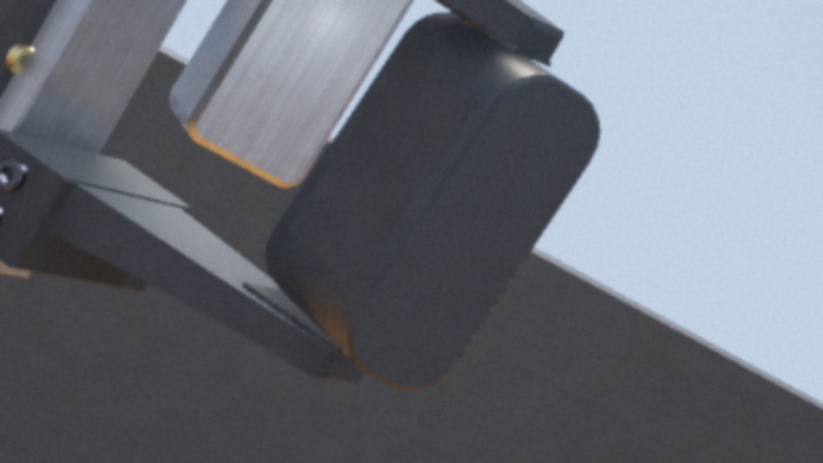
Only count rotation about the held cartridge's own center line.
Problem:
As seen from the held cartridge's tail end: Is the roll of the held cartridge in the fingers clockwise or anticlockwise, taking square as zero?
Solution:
anticlockwise
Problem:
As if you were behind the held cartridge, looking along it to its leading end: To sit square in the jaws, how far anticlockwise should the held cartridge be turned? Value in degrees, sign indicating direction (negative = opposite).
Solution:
-5
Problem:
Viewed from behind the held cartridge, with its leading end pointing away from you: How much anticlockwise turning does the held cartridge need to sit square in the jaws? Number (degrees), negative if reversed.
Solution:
-5
